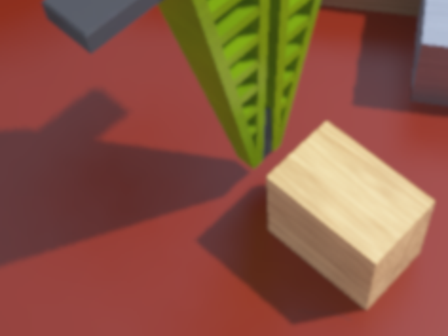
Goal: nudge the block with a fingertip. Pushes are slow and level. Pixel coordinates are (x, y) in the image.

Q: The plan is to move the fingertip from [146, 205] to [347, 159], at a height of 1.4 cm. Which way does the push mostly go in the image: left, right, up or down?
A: right

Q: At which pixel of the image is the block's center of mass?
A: [346, 216]

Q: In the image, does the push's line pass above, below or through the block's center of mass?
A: Above it

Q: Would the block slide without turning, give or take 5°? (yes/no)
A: no
